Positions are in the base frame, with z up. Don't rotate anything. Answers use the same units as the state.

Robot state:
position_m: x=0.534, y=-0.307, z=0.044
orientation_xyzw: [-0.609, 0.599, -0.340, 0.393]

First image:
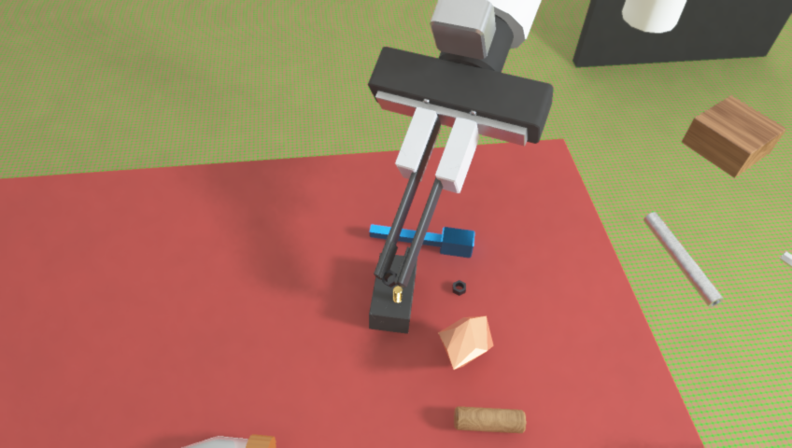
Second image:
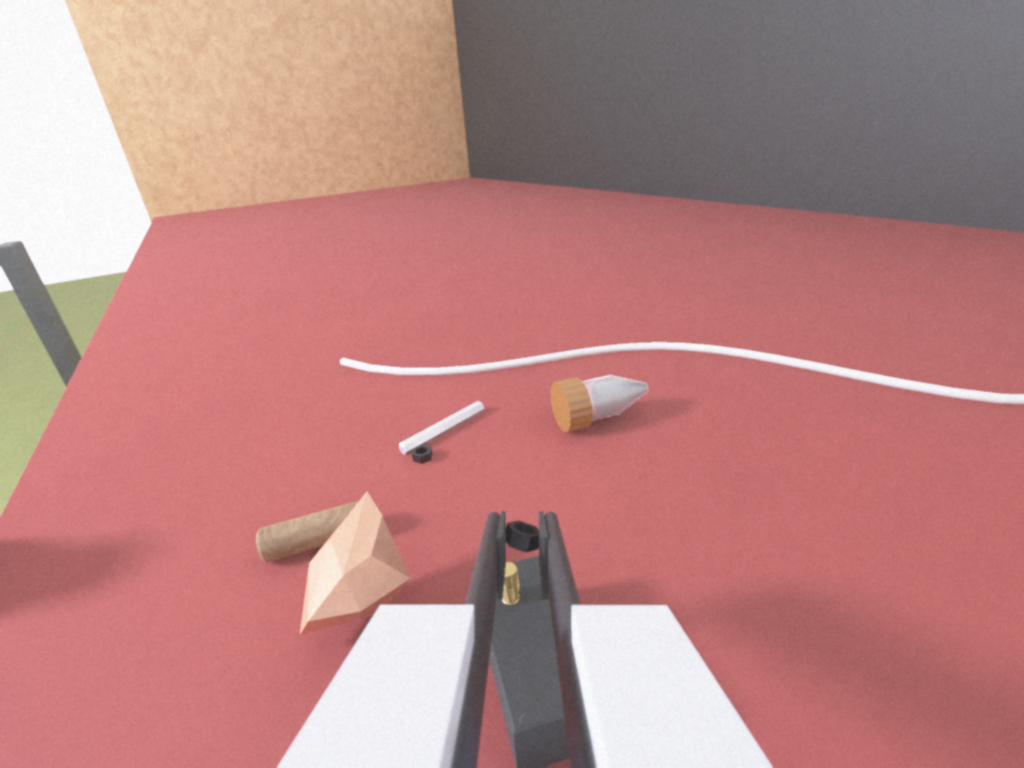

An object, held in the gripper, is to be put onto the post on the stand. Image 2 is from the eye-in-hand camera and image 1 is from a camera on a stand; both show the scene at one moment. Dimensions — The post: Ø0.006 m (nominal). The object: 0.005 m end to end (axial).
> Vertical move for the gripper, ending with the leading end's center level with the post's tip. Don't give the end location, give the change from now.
x=0.000, y=0.000, z=-0.010

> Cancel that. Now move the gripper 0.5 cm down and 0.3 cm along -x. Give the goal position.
x=0.531, y=-0.307, z=0.039
